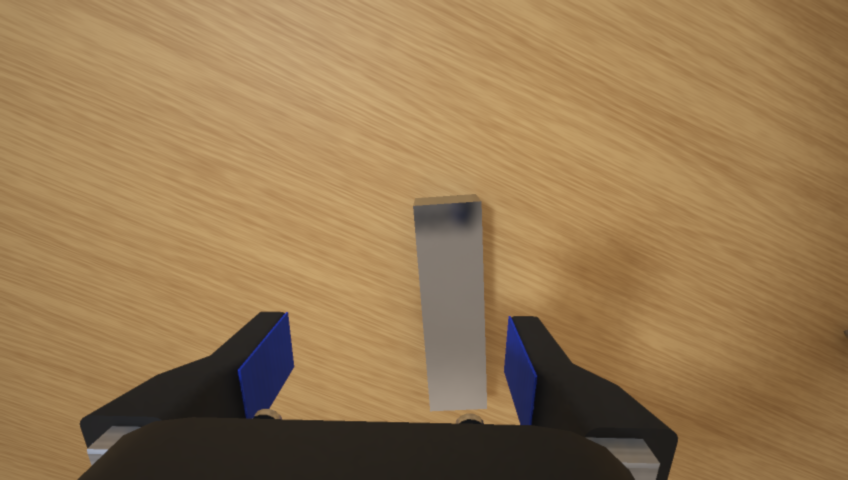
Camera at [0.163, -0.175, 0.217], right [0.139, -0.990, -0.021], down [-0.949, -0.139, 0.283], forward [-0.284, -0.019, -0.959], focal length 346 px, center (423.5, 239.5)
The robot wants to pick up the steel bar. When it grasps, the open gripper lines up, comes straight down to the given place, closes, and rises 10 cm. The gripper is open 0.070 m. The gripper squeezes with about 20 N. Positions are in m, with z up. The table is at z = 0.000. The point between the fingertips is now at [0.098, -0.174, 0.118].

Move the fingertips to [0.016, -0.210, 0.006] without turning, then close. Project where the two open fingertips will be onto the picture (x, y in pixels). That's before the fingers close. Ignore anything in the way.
[400, 359] and [499, 361]

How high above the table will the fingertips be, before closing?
0.006 m

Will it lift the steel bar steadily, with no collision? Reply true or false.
false

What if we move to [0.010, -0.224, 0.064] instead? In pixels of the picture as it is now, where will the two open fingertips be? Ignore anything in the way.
[415, 434] and [542, 437]

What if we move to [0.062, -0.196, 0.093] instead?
[363, 387] and [528, 391]

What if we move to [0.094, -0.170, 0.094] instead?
[306, 315] and [483, 319]

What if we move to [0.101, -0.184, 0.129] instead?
[311, 358] and [549, 363]

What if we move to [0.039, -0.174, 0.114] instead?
[290, 468] and [471, 472]

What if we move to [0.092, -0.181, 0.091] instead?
[334, 319] and [506, 322]

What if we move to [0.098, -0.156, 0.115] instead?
[243, 328] and [452, 331]

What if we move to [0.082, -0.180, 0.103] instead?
[323, 358] and [506, 361]
